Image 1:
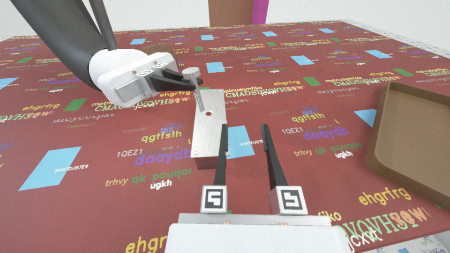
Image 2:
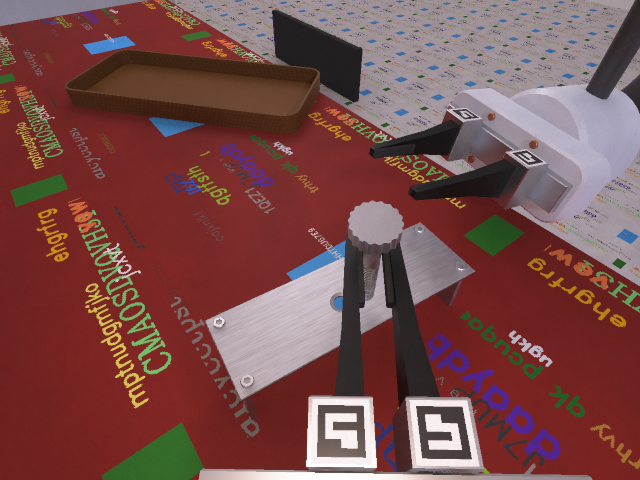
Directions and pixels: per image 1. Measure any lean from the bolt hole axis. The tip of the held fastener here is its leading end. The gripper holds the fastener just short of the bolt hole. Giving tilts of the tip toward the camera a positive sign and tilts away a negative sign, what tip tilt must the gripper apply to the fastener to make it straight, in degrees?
-7°
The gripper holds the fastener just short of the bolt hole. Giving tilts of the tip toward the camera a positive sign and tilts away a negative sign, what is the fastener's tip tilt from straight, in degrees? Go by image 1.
+7°
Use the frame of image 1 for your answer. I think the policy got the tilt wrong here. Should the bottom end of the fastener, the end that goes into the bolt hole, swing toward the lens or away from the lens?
away
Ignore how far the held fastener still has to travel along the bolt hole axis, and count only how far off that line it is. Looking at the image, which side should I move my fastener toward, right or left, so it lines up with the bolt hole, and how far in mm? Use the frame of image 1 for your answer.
Right, 8.6 mm
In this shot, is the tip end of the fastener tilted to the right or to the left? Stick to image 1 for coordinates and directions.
It's tilted to the right.
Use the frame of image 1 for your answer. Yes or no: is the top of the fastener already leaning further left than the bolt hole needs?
yes
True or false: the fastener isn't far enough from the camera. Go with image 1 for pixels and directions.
True
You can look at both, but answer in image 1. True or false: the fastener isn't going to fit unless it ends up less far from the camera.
False
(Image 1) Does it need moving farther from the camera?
Yes.
